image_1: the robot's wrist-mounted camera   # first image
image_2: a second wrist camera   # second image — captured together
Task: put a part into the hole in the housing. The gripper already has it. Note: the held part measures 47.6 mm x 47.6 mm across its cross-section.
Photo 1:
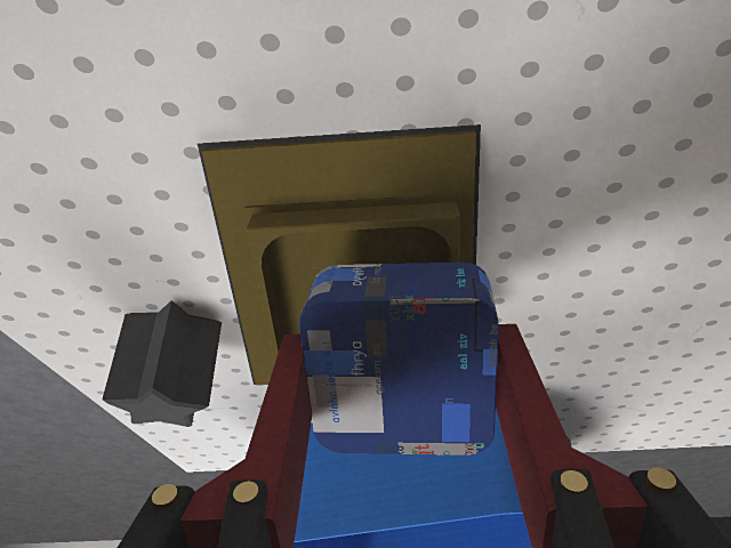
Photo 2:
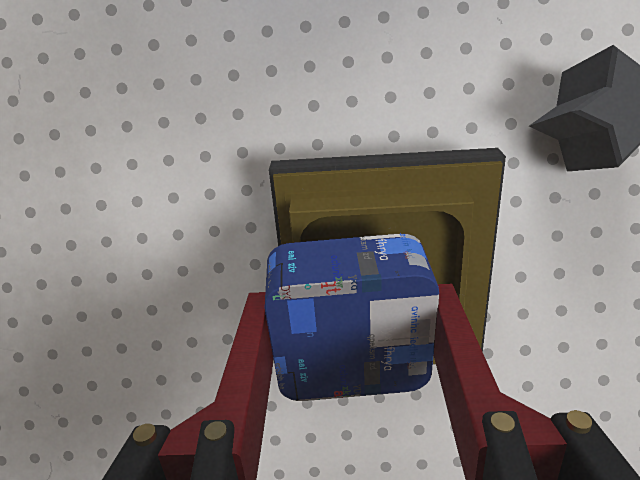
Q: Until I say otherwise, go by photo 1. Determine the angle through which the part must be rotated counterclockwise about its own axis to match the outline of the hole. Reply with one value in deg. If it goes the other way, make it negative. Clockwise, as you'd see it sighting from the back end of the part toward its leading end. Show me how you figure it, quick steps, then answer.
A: Across its leading end, its midline runs from [319, 339] to [488, 338]
Matched to the hole, that would run from [319, 339] to [488, 338]
So it's rolled about 0°
Final answer: 0
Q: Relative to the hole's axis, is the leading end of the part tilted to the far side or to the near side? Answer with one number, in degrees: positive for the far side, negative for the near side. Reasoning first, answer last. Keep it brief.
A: If it were straight, the part would be seen about 38° from end-on
It's seen about 33° from end-on
Its back end leans 38 - 33 = 5° to the near side, so its leading end points to the far side
Final answer: 5
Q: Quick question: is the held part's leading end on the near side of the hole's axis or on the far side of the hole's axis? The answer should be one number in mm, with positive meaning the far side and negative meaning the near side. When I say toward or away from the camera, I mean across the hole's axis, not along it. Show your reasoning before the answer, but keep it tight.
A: Photo 1: leading end at [402, 339], hole at [360, 310]
Photo 2: leading end at [347, 298], hole at [381, 283]
Let g be the gap along the axis, d the offset away from photo 1's camera, and s the offset to the right in photo 1
s ≈ 12.2 mm
In photo 1 it looks 7.5 mm out along the axis: 0.58 g + 0.82 d - 0.05 s = 7.5
In photo 2 it looks 3.1 mm out along the axis: 0.57 g - 0.81 d - 0.14 s = 3.1
Solving: g = 11.2 mm, d = 2.0 mm
Final answer: 2.0
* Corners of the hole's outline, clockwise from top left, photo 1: [255, 235], [451, 224], [450, 375], [284, 382]
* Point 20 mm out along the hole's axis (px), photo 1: [358, 353]
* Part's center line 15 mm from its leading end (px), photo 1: [400, 370]
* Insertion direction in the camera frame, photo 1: [0.02, -0.52, 0.85]
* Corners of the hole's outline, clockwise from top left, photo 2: [296, 218], [466, 209], [455, 341], [309, 347]
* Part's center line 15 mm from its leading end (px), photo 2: [351, 331]
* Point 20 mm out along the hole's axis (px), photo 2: [387, 320]
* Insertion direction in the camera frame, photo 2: [0.02, -0.49, 0.87]
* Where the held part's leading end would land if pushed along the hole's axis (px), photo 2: [346, 279]
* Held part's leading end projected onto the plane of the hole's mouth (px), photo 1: [401, 316]
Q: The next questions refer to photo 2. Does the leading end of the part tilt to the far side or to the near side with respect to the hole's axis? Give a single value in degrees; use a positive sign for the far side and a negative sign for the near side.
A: -6
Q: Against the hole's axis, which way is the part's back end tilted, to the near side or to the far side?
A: Far side
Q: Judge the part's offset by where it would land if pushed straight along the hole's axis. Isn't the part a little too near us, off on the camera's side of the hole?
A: Yes
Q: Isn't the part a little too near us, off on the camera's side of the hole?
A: Yes
